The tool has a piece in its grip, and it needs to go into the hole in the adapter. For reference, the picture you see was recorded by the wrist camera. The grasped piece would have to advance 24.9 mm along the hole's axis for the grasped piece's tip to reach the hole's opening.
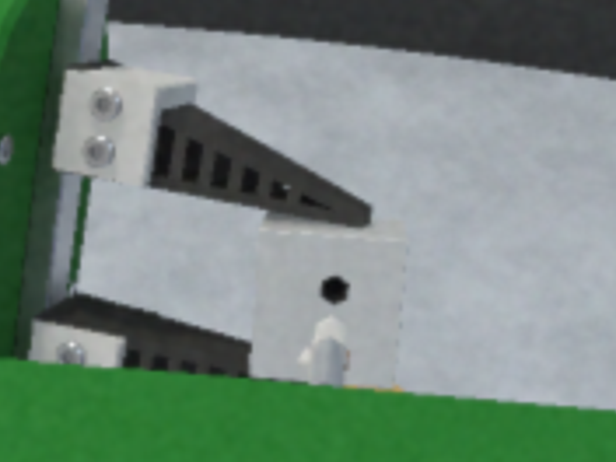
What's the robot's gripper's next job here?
It's lined up and straight, so guide it straight in.
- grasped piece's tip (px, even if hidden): [330, 330]
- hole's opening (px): [334, 290]
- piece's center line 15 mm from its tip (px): [327, 360]
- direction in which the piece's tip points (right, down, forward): [0.09, -0.32, 0.94]
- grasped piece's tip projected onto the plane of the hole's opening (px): [334, 290]
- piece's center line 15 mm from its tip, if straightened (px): [327, 360]
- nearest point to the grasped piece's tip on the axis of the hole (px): [330, 330]
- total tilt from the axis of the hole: 0°
